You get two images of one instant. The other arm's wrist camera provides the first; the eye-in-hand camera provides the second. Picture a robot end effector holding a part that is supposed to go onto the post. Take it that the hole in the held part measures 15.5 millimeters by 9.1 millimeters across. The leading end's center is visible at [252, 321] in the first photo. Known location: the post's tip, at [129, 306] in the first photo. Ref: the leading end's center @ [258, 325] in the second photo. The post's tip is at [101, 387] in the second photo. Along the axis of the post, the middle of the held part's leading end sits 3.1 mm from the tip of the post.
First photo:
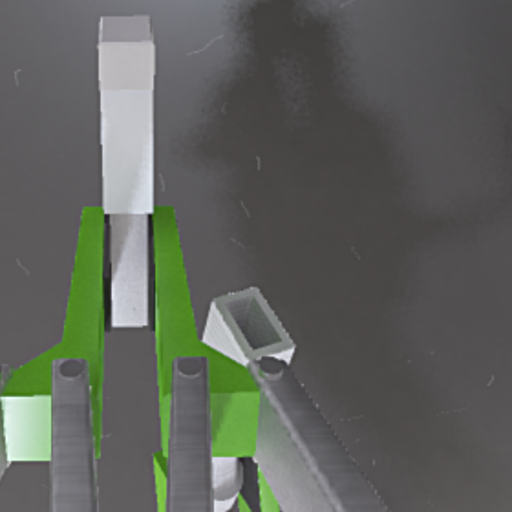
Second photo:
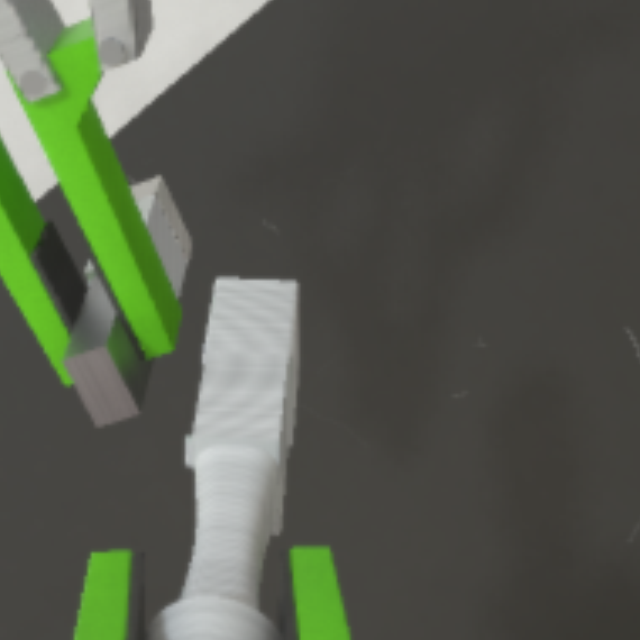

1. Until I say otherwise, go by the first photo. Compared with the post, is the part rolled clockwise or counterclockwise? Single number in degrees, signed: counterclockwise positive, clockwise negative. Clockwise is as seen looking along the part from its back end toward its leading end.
-22
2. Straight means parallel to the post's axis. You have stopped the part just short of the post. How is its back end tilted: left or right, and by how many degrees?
Left, 7°
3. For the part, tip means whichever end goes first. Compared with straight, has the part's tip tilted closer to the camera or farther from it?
Closer to the camera.
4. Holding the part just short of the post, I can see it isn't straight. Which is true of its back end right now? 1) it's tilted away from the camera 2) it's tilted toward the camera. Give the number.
1
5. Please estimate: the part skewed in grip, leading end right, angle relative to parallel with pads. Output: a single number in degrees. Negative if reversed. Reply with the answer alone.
7
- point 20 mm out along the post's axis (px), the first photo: [130, 363]
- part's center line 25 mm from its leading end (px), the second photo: [245, 424]
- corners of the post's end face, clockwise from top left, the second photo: [61, 360], [105, 345], [140, 413], [96, 427]
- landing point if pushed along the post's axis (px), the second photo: [259, 317]
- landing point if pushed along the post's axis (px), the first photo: [253, 312]
